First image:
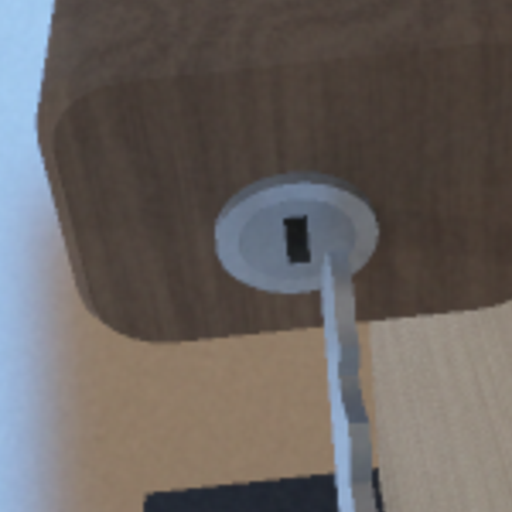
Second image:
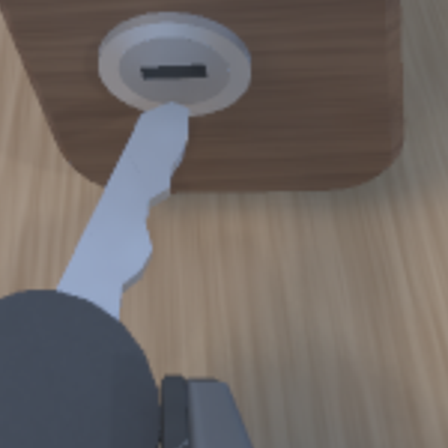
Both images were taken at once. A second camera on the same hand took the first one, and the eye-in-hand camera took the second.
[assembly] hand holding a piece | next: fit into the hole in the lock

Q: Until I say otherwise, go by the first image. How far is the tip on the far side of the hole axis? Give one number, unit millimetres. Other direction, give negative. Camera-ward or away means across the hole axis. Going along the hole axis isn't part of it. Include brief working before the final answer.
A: The first image: tip at (335, 254), hole at (297, 240)
The second image: tip at (180, 110), hole at (173, 72)
Let g be the gap along the axis, d the offset away from the first image's camera, and s the offset to the right in the first image
s ≈ 4.0 mm
In the first image it looks 2.0 mm out along the axis: 0.78 g + 0.62 d - 0.01 s = 2.0
In the second image it looks 1.0 mm across the axis (right is positive): -0.97 d + 0.23 s = 1.0
Solving: g = 2.7 mm, d = -0.1 mm
Final answer: -0.1
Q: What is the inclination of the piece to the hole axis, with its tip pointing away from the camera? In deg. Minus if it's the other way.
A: -19
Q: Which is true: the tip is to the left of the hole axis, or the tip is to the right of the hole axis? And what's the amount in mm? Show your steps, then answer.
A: Tip at (335, 254), hole at (297, 240)
Gap along the axis ≈ 2.6 mm
Pushed straight in, it lands at (332, 235)
Its miss has a component of 35.2 px to the right
Scale that way ≈ 8.75 px/mm
Offset = 35.2 / 8.75 = 4.0 mm
Final answer: right, 4.0 mm
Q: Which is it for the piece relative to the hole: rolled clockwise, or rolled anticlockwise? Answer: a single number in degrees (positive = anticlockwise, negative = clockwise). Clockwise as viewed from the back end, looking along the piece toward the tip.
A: -12
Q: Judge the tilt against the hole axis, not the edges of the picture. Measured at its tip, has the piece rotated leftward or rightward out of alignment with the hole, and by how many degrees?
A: Rightward, 3°
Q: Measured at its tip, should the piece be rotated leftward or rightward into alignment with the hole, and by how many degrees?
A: Leftward, 3°
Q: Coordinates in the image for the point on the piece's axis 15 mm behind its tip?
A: (348, 403)
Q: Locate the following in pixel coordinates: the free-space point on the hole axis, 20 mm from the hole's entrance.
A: (318, 410)
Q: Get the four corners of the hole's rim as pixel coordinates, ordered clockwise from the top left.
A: (283, 217), (306, 215), (310, 261), (288, 264)
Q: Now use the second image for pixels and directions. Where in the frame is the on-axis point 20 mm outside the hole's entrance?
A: (165, 231)
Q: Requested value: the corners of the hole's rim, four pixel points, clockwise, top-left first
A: (139, 66), (204, 64), (208, 77), (143, 79)
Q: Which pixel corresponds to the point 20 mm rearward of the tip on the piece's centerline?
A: (111, 260)
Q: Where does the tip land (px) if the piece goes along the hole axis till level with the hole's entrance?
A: (180, 91)
